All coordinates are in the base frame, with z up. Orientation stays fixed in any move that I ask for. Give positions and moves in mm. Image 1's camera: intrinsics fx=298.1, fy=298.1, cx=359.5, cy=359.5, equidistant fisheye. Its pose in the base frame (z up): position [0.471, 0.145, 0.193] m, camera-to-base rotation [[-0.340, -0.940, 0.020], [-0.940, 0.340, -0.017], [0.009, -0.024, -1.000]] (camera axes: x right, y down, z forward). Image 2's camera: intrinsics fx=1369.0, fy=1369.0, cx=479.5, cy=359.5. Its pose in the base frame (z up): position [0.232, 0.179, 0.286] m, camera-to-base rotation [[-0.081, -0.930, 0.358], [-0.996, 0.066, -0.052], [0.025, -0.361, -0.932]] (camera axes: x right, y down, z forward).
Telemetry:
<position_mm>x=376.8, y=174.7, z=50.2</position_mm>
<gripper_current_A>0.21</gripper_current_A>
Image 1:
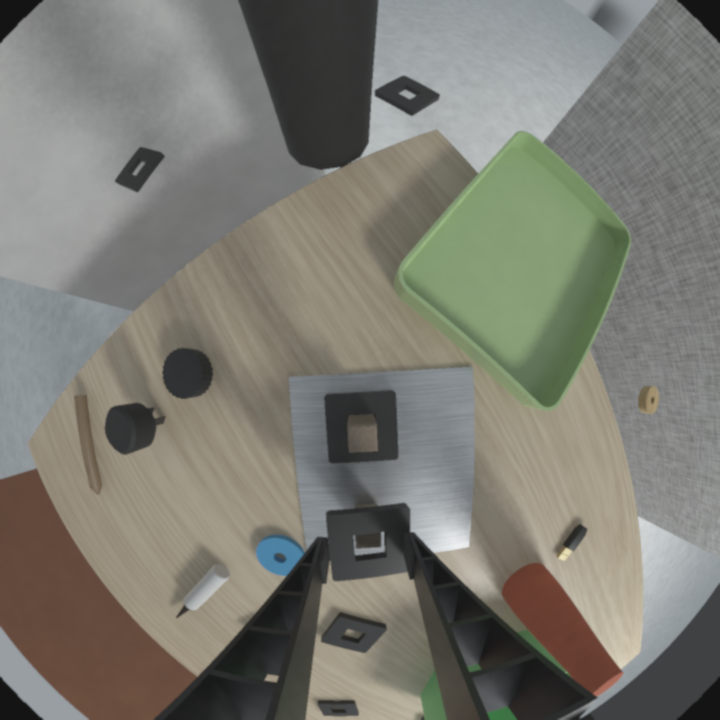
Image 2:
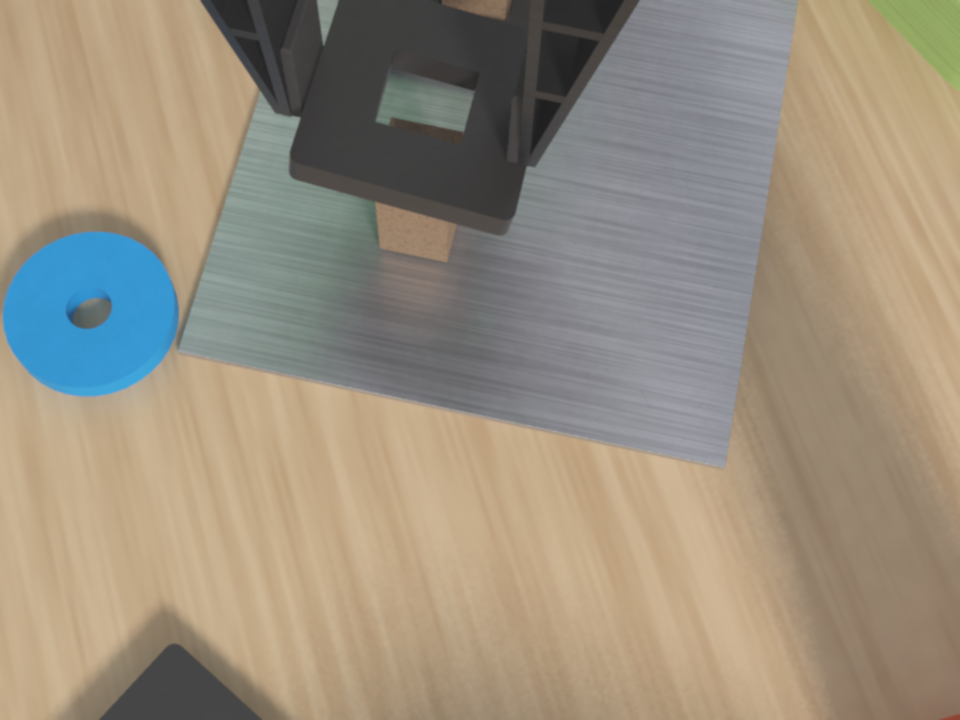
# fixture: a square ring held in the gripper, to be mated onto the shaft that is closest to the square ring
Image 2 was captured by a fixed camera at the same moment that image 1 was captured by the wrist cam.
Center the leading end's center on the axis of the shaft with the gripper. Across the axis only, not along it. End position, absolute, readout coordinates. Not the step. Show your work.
Now at x=376.8, y=174.7, z=50.2
Move by x=-3.9, y=1.3, z=0.0
x: 376.8 - 3.9 = 372.9
y: 174.7 + 1.3 = 176.0
z: 50.2 + 0.0 = 50.2
Final answer: x=372.9, y=176.0, z=50.2
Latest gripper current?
0.21 A
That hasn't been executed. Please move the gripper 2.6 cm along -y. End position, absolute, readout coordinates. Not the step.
x=376.8, y=148.7, z=50.2
